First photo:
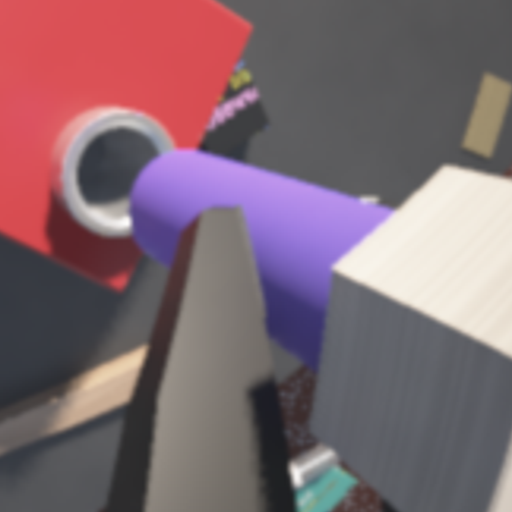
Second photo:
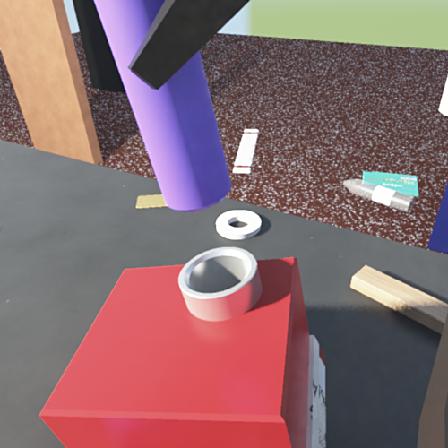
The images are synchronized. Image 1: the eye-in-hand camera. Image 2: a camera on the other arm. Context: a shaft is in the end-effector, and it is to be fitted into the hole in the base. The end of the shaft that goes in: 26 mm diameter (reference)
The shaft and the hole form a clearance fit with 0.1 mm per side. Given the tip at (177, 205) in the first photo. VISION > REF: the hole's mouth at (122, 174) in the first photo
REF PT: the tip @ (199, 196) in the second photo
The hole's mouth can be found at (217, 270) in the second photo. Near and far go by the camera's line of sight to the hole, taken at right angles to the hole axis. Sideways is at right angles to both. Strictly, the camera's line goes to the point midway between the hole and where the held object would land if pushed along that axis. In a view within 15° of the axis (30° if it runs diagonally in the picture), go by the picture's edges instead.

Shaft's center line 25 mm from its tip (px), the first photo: (228, 230)
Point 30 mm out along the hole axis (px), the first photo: (166, 193)
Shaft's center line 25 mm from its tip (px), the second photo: (181, 133)
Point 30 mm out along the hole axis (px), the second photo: (199, 210)
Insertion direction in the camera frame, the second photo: [0.20, 0.79, 0.58]
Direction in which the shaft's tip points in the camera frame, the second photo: [0.20, 0.79, 0.58]
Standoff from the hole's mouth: 35 mm
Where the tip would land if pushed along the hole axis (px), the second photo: (220, 268)
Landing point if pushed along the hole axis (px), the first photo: (123, 180)
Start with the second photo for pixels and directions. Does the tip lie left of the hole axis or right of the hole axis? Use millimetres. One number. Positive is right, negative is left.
+2
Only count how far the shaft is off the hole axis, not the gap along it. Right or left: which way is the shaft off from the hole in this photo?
It's off to the right.
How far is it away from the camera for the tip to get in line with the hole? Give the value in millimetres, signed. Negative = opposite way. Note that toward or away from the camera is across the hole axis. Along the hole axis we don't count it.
-1
